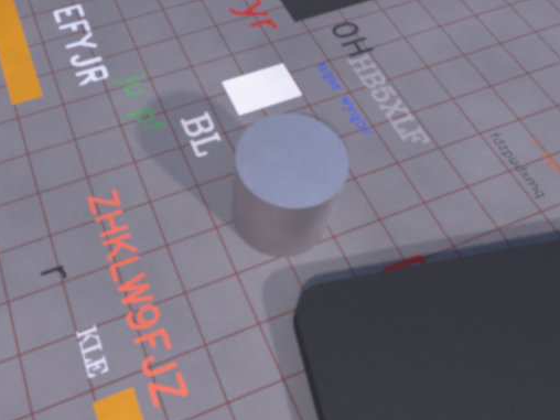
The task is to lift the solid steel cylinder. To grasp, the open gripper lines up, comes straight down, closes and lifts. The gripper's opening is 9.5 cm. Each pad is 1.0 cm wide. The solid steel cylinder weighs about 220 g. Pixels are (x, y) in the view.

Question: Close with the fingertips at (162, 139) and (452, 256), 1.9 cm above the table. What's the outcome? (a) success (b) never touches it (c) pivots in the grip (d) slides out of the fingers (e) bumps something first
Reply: a
